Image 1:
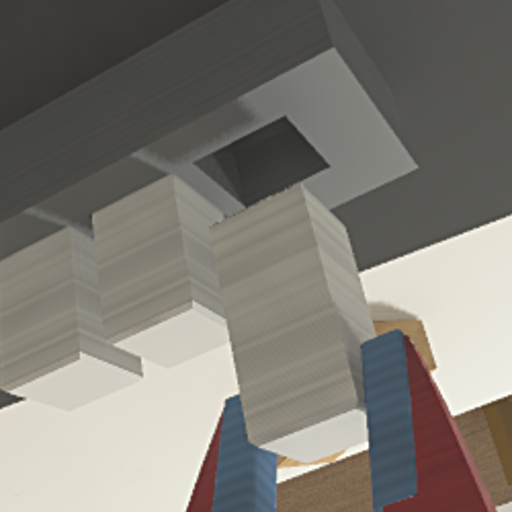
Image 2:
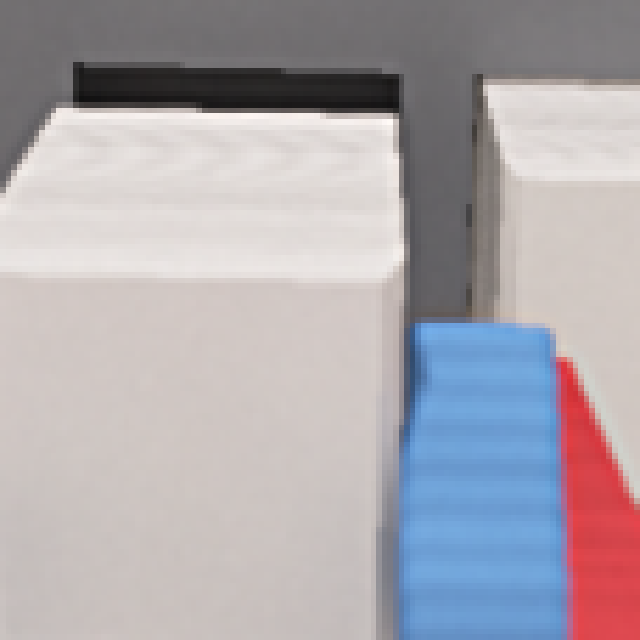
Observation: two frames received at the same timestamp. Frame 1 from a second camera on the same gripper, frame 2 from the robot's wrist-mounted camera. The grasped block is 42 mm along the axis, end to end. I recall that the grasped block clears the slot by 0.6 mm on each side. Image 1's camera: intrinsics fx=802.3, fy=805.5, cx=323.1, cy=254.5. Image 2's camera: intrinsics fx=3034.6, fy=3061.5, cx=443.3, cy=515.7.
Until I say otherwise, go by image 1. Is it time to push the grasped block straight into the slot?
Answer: Yes. It's lined up and straight, so slide it straight in.
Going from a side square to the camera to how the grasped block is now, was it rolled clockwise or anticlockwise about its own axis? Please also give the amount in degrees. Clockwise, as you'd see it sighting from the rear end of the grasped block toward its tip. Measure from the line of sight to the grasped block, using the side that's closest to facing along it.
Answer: anticlockwise, 21°
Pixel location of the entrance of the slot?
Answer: (264, 164)
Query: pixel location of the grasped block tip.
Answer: (278, 223)
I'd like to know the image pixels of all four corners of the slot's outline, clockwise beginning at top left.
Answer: (192, 162), (285, 115), (331, 166), (246, 207)
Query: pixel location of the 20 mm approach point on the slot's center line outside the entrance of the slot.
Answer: (284, 250)
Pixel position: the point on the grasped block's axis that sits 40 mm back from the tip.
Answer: (326, 425)
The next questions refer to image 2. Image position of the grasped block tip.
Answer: (225, 276)
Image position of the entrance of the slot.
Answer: (235, 232)
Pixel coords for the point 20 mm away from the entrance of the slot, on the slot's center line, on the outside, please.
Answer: (220, 299)
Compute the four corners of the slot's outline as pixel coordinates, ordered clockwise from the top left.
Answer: (71, 63), (402, 72), (393, 395), (72, 387)
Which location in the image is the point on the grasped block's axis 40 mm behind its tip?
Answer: (187, 455)
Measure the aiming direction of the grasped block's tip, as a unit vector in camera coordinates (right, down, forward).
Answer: [-0.03, -0.28, 0.96]
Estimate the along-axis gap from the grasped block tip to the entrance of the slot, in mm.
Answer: 13.8 mm
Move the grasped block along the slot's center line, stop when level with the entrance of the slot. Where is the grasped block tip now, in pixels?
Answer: (235, 230)
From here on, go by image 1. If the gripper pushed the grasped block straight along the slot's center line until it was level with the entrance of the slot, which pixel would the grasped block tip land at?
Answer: (264, 164)
